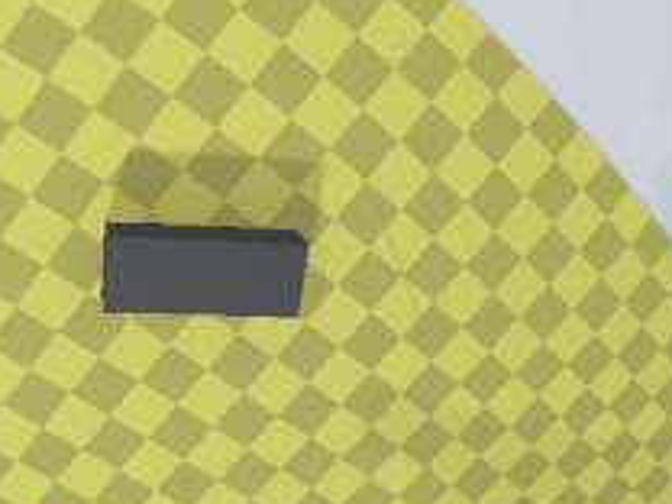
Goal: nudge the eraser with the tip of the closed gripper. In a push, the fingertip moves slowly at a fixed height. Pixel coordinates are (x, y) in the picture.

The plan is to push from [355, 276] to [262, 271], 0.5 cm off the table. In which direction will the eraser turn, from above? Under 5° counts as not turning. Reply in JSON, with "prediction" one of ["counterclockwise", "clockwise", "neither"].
{"prediction": "neither"}
